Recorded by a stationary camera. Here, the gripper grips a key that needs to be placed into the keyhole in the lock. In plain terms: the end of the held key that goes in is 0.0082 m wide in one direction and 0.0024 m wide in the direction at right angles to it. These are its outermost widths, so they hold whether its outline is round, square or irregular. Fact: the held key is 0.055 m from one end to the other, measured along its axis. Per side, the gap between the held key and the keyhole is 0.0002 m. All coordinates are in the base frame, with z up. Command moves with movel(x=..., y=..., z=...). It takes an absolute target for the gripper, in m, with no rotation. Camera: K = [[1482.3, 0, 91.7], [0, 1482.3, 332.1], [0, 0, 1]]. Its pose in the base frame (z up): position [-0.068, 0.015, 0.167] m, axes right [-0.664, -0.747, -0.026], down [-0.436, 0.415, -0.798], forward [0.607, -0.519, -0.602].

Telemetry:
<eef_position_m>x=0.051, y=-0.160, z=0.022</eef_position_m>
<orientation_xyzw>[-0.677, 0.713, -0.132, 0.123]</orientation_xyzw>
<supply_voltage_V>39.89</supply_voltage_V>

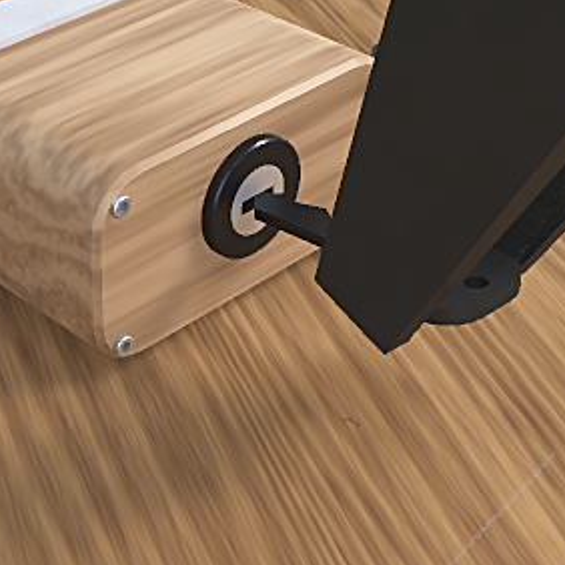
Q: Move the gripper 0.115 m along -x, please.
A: movel(x=-0.064, y=-0.160, z=0.022)
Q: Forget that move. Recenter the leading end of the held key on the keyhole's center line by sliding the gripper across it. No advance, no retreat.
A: movel(x=0.051, y=-0.160, z=0.022)
